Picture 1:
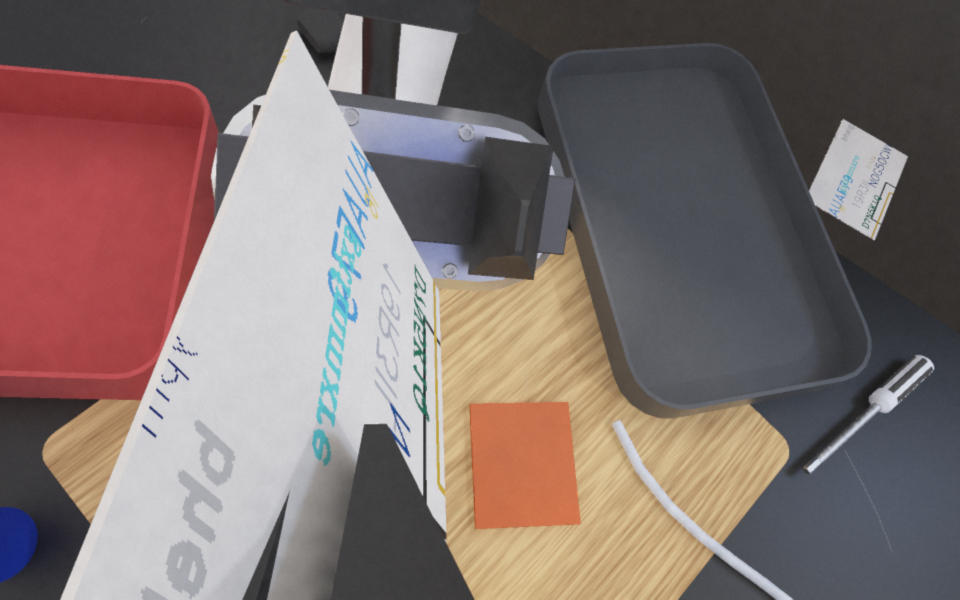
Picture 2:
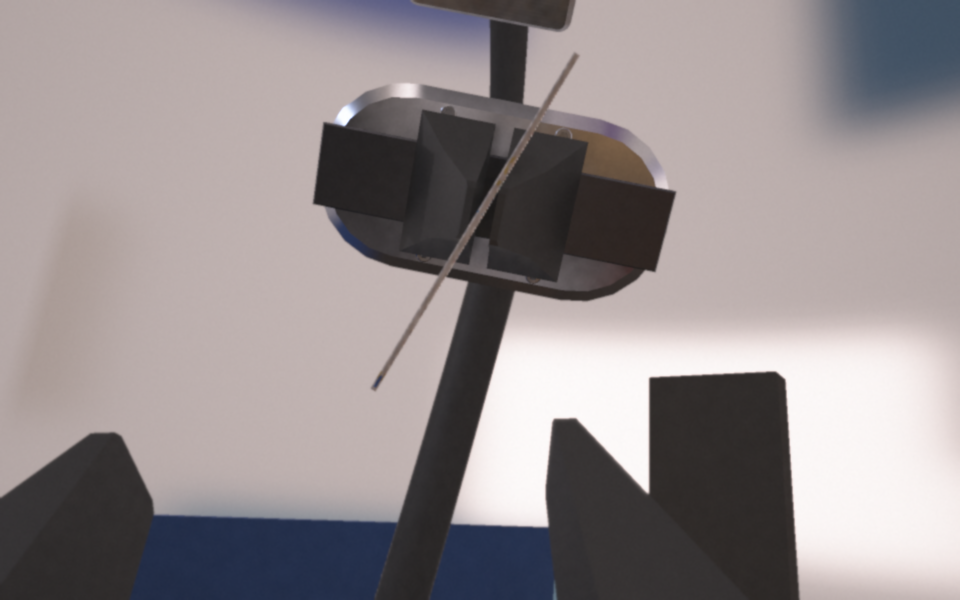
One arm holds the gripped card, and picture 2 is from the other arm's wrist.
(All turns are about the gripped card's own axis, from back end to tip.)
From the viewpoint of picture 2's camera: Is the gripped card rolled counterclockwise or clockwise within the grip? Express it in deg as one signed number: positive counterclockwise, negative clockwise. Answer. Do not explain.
-20
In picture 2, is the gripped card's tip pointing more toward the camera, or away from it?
toward
